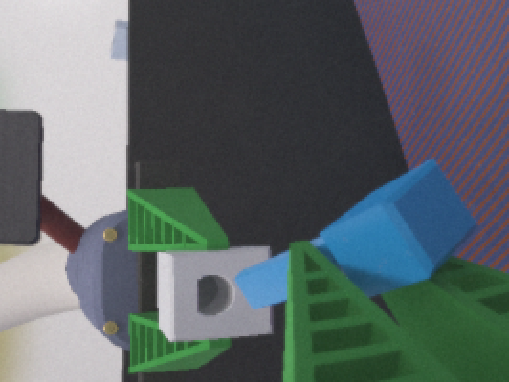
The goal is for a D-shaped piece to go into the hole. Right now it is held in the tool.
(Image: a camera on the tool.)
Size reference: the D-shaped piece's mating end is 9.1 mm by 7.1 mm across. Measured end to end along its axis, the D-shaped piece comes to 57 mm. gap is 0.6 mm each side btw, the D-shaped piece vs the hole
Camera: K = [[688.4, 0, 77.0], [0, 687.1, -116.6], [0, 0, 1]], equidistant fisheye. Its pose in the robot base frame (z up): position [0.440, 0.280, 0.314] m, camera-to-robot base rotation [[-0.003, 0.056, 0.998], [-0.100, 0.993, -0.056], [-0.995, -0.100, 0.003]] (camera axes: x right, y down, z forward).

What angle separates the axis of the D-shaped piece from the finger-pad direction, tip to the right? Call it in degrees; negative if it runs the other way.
-14

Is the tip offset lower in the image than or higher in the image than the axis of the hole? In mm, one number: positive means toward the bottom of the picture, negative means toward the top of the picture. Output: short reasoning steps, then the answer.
Tip at (253, 288), hole at (212, 295)
Gap along the axis ≈ 29.9 mm
Pushed straight in, it lands at (225, 280)
Its miss has a component of 13.3 px toward the top of the picture
Scale that way ≈ 3.91 px/mm
Offset = 13.3 / 3.91 = 3.4 mm
Answer: -3.4

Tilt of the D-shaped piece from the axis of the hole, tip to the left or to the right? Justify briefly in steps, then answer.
Tip at (253, 288)
50 mm back along its center line: (405, 228)
If it were straight, that would be at (336, 308)
The difference has a component of 80.6 px to the right
At about 6.65 px/mm, that's 80.6 / 6.65 = 12.1 mm
Its rear end leans asin(12.1 / 50) = 14° that way, so its tip points to the left
Answer: left

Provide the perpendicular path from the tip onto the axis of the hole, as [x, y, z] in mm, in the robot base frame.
[-1.5, 3.4, 3.0]

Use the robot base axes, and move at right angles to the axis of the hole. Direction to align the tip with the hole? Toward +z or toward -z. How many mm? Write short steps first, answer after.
Move to the right ≈ -3.3 mm, along [-0.02, -0.11, -0.99]
Move toward the bottom of the picture ≈ 3.4 mm, along [-0.44, 0.89, -0.09]
z: -3.3 × -0.99 + 3.4 × -0.09 = 3.0 mm
Answer: +z, 3.0 mm

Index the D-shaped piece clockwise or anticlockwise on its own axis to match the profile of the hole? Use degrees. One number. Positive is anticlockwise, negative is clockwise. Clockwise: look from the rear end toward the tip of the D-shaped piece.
-28

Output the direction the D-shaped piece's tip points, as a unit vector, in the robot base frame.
[0.77, 0.62, 0.16]

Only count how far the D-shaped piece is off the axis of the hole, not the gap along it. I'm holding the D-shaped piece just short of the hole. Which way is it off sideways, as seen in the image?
Right.

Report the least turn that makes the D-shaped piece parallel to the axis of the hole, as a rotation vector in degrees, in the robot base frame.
[-6, 11, -13]

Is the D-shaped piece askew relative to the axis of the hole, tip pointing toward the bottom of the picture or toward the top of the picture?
down

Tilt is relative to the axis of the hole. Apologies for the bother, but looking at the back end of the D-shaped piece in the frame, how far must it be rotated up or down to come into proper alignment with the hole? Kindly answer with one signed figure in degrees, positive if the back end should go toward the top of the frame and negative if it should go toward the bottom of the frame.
-11°
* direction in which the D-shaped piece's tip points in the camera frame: [-0.23, 0.64, 0.73]
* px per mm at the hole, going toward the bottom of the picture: 3.9
